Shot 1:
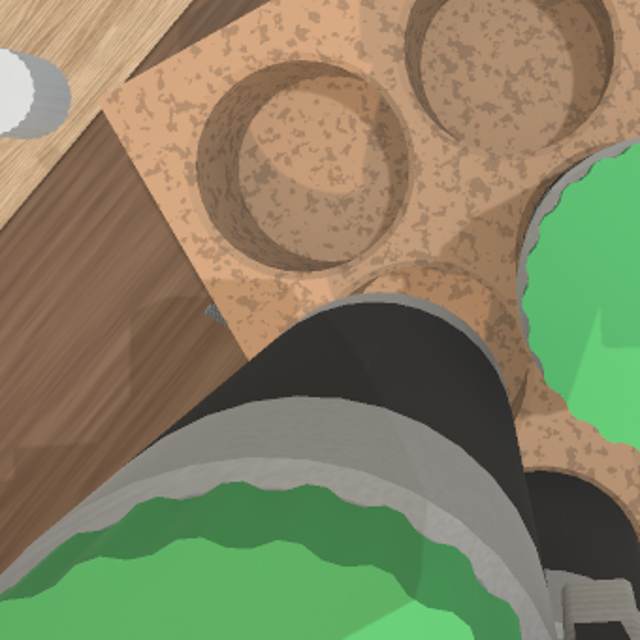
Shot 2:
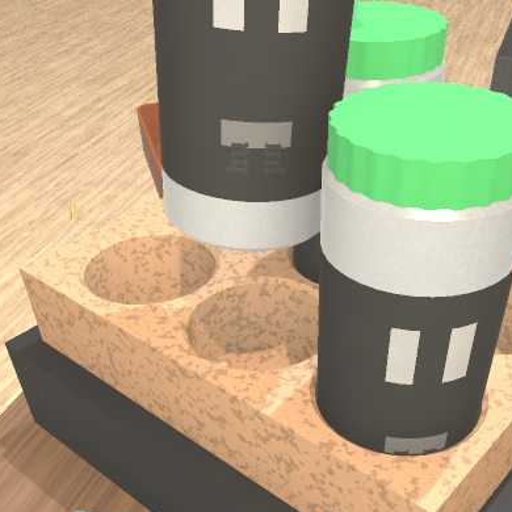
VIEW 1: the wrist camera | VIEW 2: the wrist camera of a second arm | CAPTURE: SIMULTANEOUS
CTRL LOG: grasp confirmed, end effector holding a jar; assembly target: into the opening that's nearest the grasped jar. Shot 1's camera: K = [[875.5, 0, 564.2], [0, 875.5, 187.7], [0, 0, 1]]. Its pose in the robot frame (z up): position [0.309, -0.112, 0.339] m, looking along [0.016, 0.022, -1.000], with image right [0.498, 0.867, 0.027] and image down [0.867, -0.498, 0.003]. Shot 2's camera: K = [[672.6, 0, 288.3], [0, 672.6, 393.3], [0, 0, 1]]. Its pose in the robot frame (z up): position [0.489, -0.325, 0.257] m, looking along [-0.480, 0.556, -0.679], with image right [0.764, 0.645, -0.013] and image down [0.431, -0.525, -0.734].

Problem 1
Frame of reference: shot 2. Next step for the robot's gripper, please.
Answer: Tilt the jar's back end 4.8° to the left, pivoting on its leading end. Shift the jar 2 mm to the right and 1 mm away from the viewer. Then slide it straight in.
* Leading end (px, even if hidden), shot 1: (380, 419)
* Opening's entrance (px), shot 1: (421, 373)
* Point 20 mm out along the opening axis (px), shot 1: (410, 390)
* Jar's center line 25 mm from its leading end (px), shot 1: (368, 454)
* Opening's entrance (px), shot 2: (259, 319)
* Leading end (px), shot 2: (247, 213)
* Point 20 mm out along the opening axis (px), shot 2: (257, 277)
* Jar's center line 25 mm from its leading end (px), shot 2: (249, 142)
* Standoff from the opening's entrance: 47 mm
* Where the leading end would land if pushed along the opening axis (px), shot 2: (253, 321)
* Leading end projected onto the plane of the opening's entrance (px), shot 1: (412, 374)

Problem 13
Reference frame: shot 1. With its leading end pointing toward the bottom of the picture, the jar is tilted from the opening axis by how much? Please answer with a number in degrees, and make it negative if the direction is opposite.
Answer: -0.3
